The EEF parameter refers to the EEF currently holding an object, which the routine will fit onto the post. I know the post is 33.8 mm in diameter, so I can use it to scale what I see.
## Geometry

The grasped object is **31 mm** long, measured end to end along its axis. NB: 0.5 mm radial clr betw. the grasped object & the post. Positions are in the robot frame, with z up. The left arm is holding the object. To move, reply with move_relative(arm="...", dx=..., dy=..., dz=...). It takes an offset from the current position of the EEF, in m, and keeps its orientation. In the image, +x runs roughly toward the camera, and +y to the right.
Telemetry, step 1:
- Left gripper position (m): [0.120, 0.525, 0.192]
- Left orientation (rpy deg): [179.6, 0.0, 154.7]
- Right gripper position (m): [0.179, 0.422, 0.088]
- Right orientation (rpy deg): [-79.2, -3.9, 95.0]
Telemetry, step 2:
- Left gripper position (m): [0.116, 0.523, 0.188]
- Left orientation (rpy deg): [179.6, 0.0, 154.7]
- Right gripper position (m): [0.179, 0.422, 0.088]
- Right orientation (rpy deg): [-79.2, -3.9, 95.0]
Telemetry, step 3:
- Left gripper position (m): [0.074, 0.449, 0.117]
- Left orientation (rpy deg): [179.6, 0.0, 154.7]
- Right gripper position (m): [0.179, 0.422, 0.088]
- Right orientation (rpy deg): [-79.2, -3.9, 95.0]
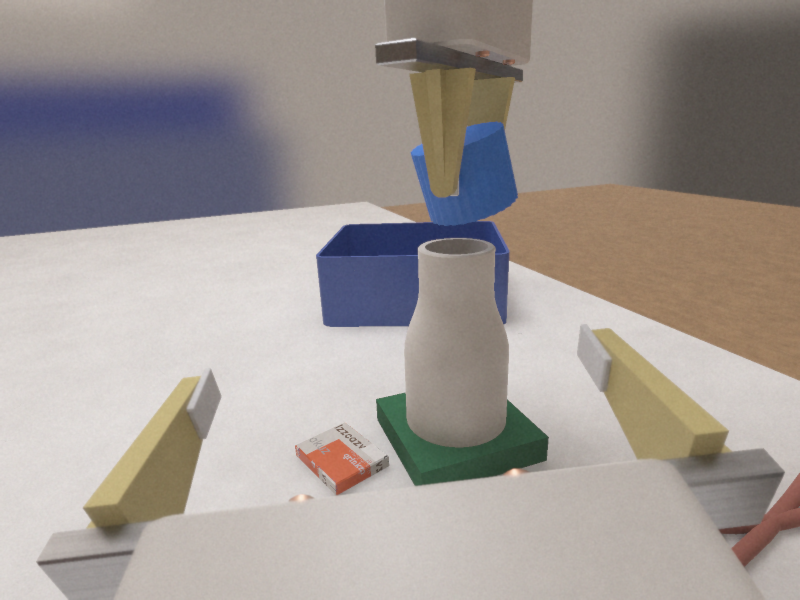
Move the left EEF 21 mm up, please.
move_relative(arm="left", dx=0.000, dy=0.000, dz=0.021)
